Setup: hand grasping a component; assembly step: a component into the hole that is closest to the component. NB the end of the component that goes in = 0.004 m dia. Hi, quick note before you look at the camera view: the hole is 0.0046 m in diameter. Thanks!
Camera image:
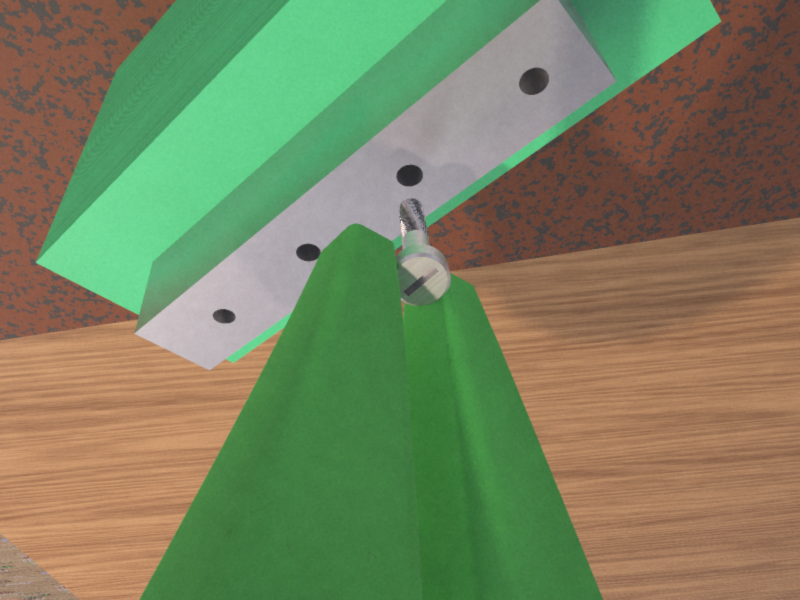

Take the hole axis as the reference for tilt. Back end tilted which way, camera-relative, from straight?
Toward the camera.
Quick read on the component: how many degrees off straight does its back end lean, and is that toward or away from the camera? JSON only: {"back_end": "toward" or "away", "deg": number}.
{"back_end": "toward", "deg": 20}
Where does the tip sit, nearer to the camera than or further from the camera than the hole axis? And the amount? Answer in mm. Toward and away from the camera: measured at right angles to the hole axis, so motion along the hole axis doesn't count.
0 mm
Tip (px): x=411, y=208
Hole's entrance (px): x=409, y=175
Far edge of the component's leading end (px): x=412, y=220
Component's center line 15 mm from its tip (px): x=416, y=246
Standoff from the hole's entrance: 8 mm
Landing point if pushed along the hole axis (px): x=407, y=177
